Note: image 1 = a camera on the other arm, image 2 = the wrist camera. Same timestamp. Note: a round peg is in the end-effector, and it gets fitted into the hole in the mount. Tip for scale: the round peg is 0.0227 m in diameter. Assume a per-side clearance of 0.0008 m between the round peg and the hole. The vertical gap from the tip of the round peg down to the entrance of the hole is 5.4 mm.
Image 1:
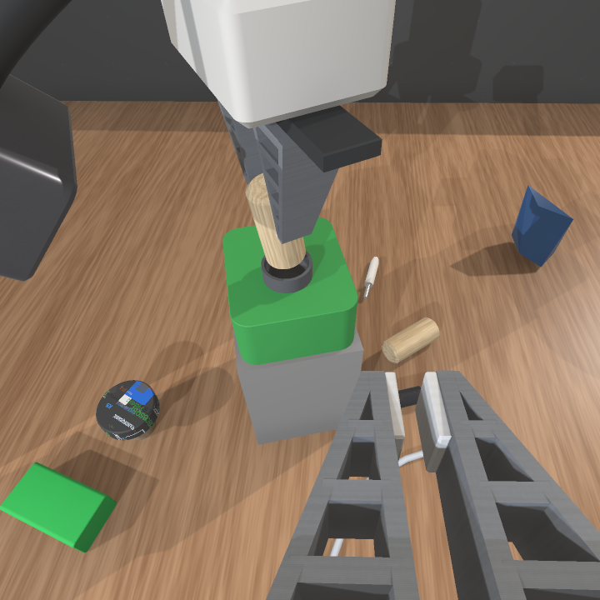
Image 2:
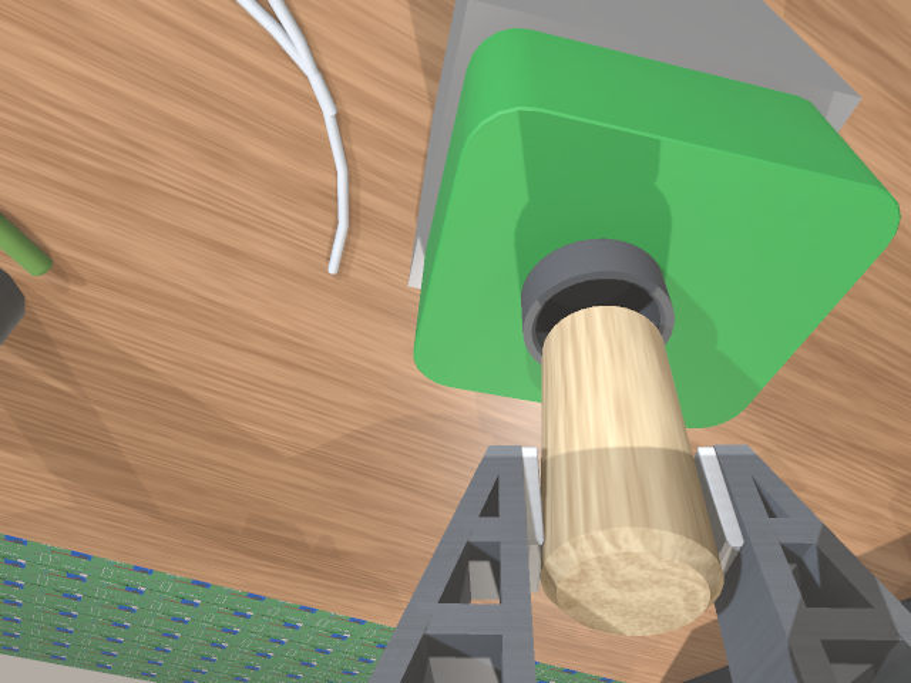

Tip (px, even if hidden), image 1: [286, 255]
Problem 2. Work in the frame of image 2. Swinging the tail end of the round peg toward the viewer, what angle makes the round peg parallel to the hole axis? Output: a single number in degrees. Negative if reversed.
-9
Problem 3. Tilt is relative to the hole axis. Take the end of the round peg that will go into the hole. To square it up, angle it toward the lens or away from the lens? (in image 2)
Toward the lens
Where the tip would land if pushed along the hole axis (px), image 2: [598, 330]
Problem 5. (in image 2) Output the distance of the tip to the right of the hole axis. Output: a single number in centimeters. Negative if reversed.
0.01
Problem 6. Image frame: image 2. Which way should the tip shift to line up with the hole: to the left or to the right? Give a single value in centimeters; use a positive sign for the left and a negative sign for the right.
0.01
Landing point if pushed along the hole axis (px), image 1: [286, 262]
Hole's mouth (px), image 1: [286, 262]
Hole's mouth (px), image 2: [597, 329]
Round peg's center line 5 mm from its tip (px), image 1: [284, 249]
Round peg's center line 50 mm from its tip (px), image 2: [630, 586]
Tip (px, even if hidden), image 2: [601, 349]
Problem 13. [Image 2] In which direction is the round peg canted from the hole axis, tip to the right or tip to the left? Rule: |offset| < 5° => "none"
none
